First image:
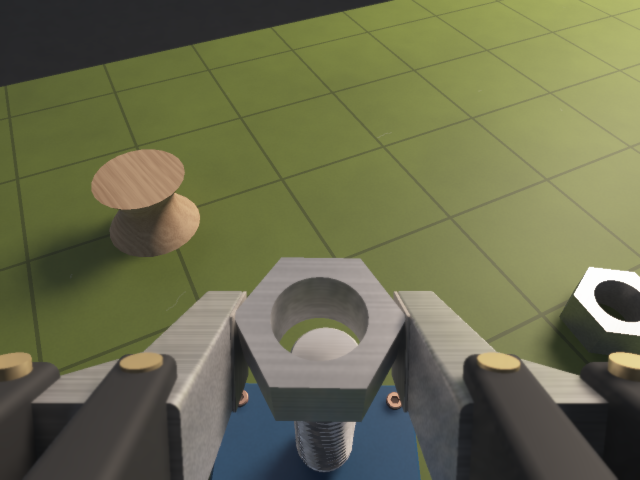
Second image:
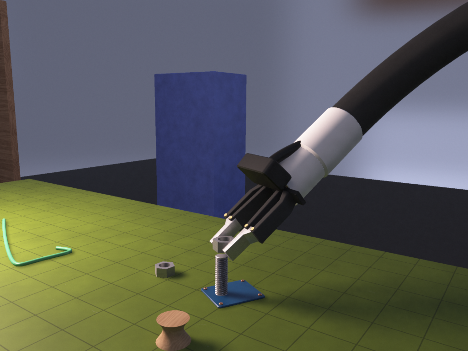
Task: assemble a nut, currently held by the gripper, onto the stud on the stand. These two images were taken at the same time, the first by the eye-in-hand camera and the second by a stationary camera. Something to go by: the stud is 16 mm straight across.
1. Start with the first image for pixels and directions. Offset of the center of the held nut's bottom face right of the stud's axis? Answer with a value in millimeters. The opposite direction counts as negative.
-1.2
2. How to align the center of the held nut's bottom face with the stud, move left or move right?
Right
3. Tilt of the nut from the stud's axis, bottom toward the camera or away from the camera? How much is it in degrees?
0°
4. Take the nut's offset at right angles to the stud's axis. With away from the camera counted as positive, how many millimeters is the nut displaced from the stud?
-3.5 mm
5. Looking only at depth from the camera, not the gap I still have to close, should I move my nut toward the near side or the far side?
Toward the far side.
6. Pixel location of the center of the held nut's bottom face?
[319, 355]
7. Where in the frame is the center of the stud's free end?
[325, 358]
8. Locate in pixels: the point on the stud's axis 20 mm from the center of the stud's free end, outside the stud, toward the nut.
[326, 304]
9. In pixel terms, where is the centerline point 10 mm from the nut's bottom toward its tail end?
[319, 327]
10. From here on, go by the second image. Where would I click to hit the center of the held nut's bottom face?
[224, 249]
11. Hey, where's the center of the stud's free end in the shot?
[221, 255]
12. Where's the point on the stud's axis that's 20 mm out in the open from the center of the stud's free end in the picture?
[221, 240]
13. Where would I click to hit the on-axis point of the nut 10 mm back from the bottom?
[224, 241]
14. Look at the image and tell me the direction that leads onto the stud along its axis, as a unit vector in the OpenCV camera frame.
[-0.01, 0.99, 0.17]
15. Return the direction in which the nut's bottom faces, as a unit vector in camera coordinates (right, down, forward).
[-0.01, 0.99, 0.17]
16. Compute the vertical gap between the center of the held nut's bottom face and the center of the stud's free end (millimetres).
7.9 mm
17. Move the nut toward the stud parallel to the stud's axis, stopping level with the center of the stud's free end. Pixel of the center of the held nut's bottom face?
[224, 255]
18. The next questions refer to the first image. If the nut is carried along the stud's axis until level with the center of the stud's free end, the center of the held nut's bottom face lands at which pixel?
[319, 374]
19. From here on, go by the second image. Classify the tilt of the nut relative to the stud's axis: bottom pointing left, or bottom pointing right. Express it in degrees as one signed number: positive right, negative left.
0
